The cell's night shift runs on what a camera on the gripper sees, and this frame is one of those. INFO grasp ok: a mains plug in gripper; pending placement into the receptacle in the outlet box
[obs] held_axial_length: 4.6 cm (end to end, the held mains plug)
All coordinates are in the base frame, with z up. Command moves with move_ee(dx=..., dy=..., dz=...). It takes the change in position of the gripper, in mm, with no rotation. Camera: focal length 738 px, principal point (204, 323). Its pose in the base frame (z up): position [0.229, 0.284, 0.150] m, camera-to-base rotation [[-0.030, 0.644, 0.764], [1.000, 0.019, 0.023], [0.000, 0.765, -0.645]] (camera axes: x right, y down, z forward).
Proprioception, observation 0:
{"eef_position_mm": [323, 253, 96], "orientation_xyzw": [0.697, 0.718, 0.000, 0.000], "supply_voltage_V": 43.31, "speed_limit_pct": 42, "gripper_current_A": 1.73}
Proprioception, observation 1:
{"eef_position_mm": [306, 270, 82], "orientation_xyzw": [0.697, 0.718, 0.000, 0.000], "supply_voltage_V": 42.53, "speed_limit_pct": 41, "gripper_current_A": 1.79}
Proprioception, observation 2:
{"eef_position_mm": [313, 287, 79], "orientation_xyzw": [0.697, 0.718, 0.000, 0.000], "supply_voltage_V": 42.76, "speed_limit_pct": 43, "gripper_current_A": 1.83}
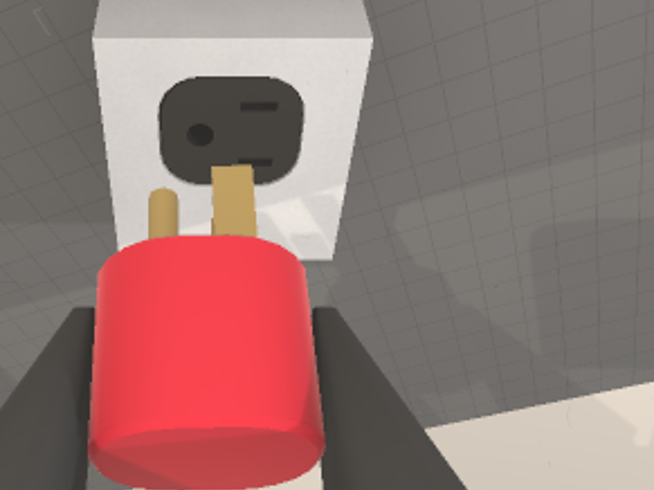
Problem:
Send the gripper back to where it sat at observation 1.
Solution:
move_ee(dx=-7, dy=-17, dz=3)
